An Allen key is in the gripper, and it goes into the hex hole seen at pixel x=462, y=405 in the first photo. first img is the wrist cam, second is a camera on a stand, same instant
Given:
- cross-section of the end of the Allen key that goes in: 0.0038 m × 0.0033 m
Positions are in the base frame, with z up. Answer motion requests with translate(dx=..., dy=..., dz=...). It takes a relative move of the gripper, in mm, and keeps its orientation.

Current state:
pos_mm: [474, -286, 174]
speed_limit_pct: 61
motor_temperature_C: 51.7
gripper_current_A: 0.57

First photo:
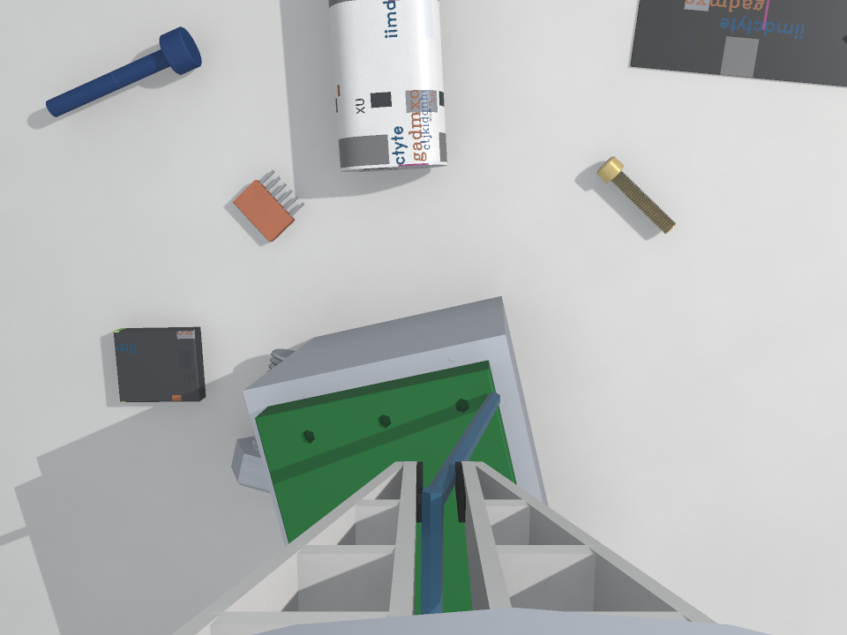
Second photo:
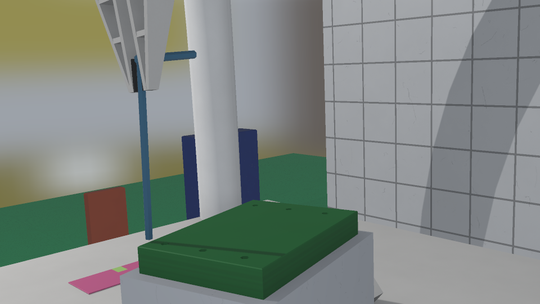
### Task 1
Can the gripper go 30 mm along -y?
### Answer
translate(dx=0, dy=-30, dz=0)
